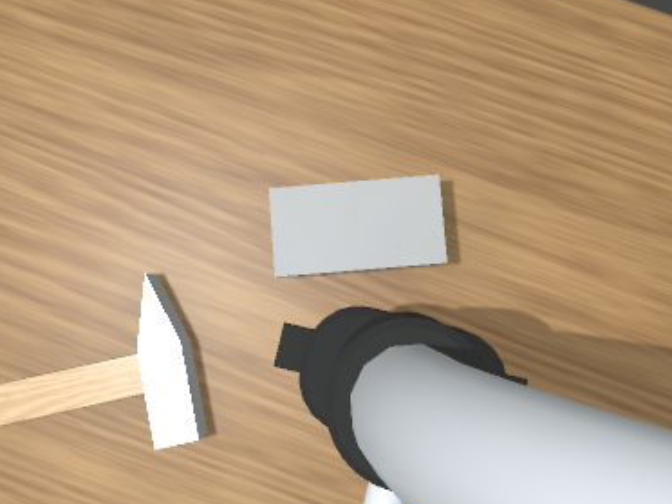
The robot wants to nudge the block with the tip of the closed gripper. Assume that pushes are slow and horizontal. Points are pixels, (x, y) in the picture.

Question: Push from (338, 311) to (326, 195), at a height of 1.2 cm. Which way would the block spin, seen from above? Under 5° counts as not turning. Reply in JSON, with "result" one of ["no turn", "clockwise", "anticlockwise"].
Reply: {"result": "clockwise"}
